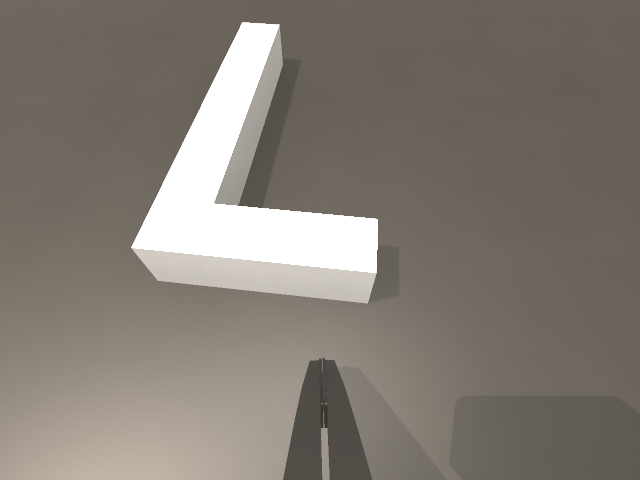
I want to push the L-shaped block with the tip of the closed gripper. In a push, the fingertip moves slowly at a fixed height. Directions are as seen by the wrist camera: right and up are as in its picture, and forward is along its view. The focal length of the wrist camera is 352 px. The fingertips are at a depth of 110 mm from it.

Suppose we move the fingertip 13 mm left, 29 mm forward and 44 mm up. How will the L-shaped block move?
It slides along with almost no turn.

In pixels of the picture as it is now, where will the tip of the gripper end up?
(288, 231)

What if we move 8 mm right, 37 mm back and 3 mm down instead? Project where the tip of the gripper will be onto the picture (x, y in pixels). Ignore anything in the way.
(363, 451)
